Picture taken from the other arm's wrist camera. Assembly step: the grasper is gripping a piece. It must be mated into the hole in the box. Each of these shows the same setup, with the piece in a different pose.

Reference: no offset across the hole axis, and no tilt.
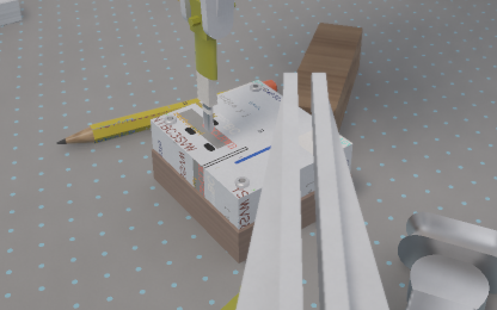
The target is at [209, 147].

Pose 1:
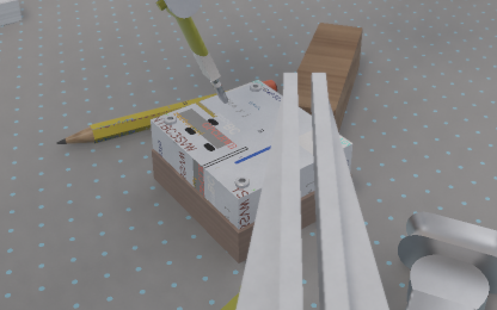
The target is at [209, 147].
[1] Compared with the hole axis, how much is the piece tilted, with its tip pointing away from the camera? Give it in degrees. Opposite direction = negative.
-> +6

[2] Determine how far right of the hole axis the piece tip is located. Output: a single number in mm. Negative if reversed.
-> +5.9
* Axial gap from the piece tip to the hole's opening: 19.7 mm

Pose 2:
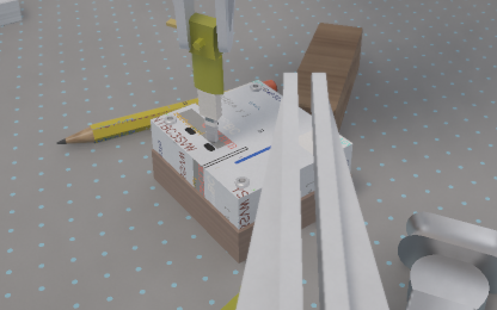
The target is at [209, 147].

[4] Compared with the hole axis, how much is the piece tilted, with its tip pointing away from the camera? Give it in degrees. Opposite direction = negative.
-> +6

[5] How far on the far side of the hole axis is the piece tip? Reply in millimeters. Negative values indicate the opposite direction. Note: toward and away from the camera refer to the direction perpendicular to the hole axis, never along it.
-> +0.6

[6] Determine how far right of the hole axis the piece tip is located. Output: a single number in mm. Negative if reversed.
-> +1.2
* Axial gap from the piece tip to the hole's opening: 2.3 mm

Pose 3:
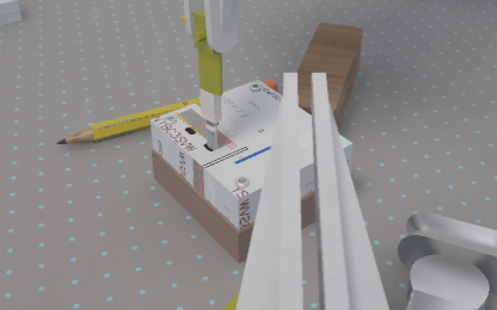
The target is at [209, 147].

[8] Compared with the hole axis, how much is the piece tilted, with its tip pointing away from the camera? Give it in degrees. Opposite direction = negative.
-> -6

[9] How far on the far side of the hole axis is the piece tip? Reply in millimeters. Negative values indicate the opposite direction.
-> -1.1

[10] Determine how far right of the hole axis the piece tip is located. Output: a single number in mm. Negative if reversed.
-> +1.1
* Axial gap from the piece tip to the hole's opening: 0.3 mm

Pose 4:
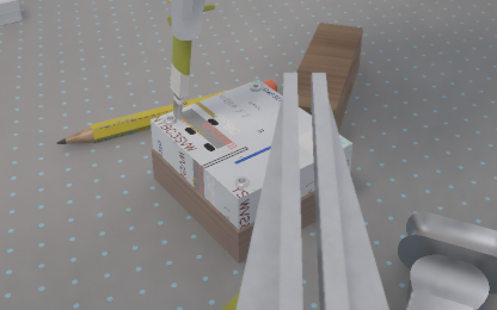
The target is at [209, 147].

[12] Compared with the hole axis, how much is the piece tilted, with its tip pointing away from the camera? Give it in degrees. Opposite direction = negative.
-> +6

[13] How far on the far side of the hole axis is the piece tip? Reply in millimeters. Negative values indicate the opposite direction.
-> +17.3

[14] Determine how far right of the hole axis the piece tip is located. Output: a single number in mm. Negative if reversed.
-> -11.0
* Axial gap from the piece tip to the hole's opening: 2.4 mm

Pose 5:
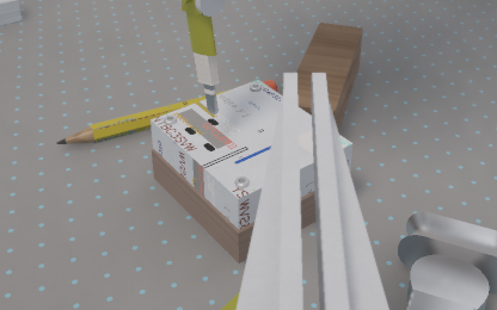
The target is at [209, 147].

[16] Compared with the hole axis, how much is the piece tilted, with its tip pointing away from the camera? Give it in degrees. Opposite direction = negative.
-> -7

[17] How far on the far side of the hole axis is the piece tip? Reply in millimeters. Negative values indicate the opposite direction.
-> +3.7

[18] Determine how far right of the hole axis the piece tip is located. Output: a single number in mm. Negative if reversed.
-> +1.9
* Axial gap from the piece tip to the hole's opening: 12.3 mm
